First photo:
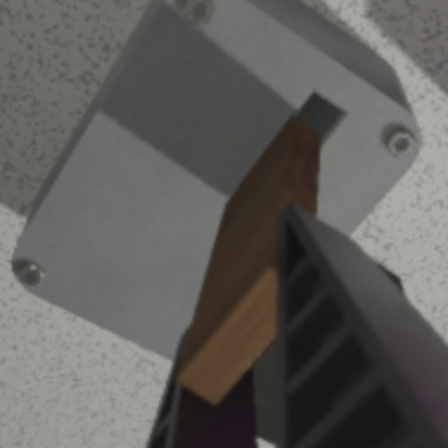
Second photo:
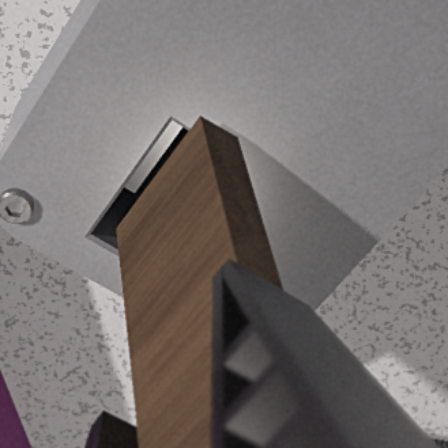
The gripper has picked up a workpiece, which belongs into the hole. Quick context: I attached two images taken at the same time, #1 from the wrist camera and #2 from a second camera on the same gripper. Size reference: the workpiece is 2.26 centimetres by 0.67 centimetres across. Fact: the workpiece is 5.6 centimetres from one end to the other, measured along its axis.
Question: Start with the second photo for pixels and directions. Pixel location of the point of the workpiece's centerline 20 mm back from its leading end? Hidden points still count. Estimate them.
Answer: (190, 264)
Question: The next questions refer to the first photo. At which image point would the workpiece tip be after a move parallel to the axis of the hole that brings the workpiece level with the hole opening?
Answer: (271, 163)
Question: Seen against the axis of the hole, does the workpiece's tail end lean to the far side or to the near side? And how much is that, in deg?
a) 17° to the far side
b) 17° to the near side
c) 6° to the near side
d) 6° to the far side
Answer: c
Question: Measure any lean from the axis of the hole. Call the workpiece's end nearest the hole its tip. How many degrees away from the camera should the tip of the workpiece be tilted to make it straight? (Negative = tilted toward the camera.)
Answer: -6°
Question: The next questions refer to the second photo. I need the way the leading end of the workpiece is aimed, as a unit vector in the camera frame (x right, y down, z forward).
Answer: [-0.11, -0.66, 0.74]
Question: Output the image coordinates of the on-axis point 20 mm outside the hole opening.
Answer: (146, 261)
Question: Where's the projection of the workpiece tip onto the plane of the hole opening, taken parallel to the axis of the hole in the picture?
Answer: (175, 175)
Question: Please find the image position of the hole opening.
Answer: (149, 193)
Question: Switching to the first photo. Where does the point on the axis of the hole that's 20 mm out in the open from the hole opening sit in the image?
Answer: (298, 204)
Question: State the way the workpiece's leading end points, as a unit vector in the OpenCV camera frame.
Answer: [0.09, -0.51, 0.86]
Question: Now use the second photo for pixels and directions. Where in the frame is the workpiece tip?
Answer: (175, 183)
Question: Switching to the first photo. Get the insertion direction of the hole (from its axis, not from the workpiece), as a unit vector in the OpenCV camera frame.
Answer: [-0.01, -0.59, 0.81]
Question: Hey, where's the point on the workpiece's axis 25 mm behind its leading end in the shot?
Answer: (260, 230)
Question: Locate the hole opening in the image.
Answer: (292, 149)
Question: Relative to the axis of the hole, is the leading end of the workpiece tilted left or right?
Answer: Right
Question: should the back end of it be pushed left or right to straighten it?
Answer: right
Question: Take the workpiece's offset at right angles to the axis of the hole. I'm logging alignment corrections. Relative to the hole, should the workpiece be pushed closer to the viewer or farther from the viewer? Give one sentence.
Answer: It should be pushed closer to the viewer.
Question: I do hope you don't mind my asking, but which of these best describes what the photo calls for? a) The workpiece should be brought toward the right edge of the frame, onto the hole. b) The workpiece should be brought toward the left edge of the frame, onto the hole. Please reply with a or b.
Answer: a
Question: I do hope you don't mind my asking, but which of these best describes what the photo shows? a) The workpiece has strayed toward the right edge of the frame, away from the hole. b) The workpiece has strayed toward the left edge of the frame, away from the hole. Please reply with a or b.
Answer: b
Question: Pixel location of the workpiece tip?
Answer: (272, 170)
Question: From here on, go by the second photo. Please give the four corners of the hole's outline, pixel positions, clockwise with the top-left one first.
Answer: (172, 121), (213, 148), (129, 258), (90, 236)
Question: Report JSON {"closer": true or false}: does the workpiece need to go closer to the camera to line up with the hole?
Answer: {"closer": false}
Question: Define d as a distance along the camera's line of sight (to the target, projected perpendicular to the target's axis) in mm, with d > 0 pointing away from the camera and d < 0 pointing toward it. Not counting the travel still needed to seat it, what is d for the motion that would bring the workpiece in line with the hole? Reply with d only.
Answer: 3
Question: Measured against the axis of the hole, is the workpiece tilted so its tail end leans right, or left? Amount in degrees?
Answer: 6° right
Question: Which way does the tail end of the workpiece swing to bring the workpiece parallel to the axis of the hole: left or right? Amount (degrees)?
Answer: 6° left
